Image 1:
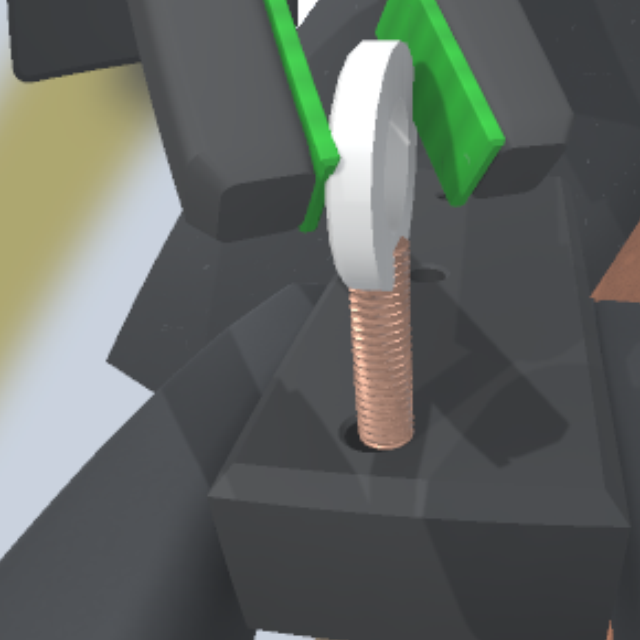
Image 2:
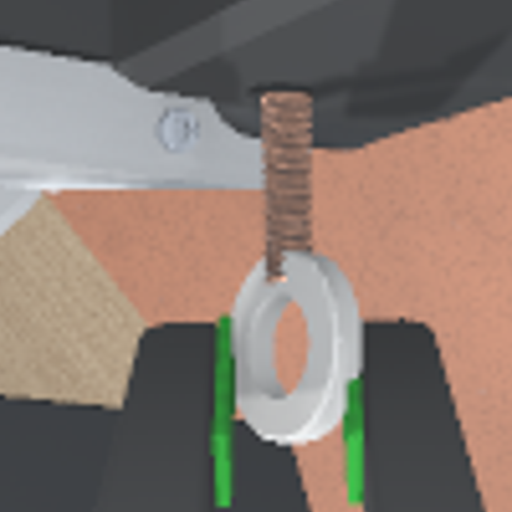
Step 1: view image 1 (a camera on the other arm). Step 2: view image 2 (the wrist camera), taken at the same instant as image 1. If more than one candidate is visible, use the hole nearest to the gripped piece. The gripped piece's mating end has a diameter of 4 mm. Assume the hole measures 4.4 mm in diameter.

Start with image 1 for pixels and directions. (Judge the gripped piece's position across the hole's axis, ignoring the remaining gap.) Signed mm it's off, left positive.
-0.9 mm

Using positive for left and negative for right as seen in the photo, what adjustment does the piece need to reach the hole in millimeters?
+0.9 mm

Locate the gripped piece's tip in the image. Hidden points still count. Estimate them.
(386, 433)

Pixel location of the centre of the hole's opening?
(374, 430)

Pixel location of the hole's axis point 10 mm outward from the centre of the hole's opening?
(366, 304)

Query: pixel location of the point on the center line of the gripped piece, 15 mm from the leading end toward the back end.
(378, 232)

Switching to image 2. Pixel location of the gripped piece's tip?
(286, 97)

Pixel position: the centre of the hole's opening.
(279, 92)

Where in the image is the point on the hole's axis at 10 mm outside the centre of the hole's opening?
(281, 223)

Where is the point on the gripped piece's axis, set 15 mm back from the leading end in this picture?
(289, 292)

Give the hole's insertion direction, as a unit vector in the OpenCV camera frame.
[-0.02, -1.00, 0.01]

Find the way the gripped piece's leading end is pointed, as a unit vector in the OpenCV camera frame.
[-0.02, -1.00, 0.01]

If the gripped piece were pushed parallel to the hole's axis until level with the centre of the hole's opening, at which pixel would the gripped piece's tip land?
(286, 95)

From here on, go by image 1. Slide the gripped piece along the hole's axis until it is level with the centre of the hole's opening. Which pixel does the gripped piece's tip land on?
(386, 435)
